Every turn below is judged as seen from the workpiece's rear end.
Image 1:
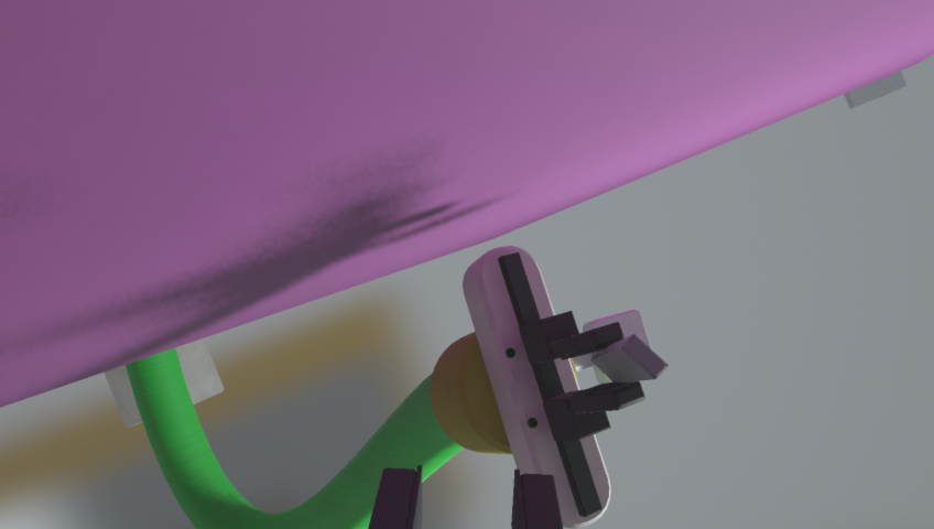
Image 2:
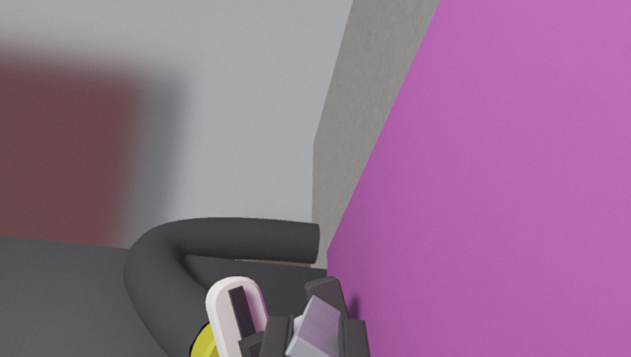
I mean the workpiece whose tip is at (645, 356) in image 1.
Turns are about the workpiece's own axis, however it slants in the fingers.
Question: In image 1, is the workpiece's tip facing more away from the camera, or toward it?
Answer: Toward
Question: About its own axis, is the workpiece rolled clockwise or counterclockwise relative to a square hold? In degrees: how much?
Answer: Clockwise, 28°
